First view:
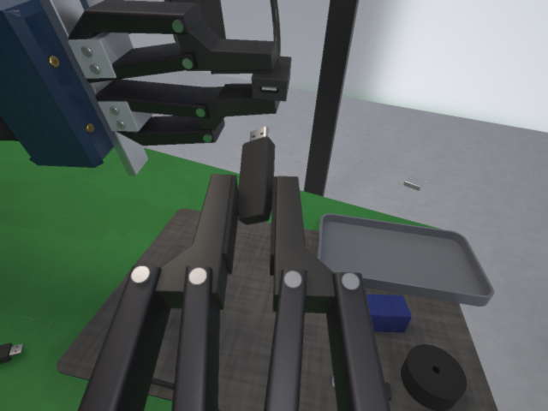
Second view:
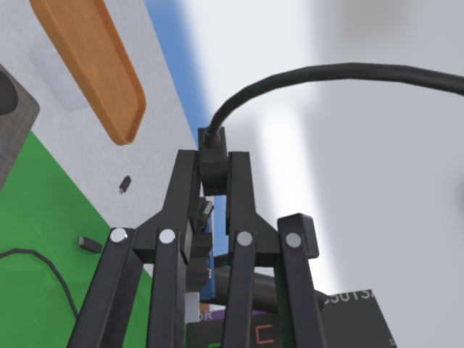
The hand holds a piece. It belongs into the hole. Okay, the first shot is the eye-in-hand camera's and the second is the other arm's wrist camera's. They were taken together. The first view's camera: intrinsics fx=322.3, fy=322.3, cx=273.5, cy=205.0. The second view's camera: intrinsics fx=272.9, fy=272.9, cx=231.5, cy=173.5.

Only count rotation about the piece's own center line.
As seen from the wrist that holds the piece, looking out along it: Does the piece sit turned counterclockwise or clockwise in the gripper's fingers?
Counterclockwise
